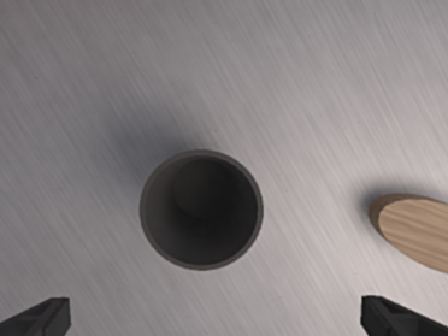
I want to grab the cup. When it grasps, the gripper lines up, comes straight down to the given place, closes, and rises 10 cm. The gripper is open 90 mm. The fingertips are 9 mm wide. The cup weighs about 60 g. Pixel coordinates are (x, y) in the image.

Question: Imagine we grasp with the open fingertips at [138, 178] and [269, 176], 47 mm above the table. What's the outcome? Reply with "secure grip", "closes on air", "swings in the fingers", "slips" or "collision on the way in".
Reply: secure grip
